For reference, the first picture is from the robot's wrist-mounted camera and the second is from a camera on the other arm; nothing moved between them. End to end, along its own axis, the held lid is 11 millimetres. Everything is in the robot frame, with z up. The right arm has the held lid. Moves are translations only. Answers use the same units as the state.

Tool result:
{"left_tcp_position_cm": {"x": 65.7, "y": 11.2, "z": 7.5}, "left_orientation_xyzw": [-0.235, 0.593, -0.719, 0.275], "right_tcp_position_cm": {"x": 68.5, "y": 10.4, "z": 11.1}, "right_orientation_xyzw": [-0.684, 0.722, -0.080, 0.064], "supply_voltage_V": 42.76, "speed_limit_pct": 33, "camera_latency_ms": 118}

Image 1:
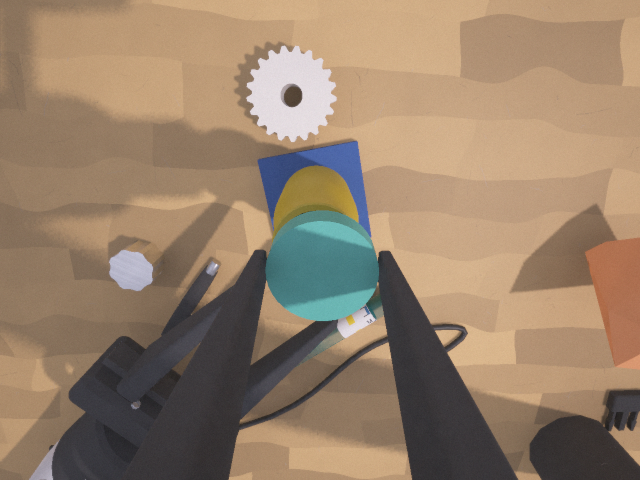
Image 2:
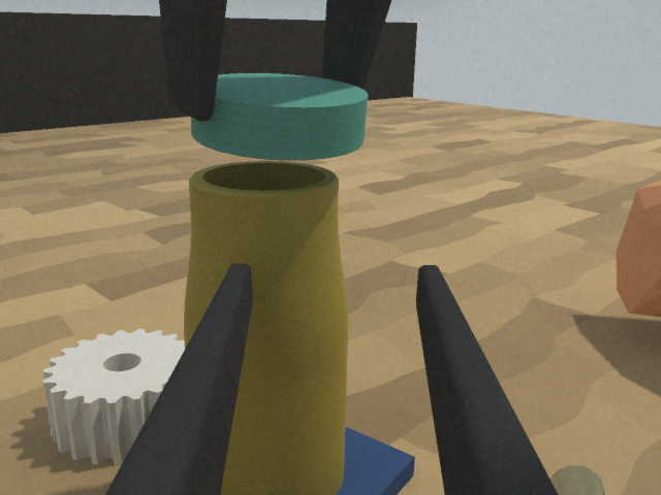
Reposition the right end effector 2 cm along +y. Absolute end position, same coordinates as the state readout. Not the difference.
{"x": 68.5, "y": 12.4, "z": 11.1}
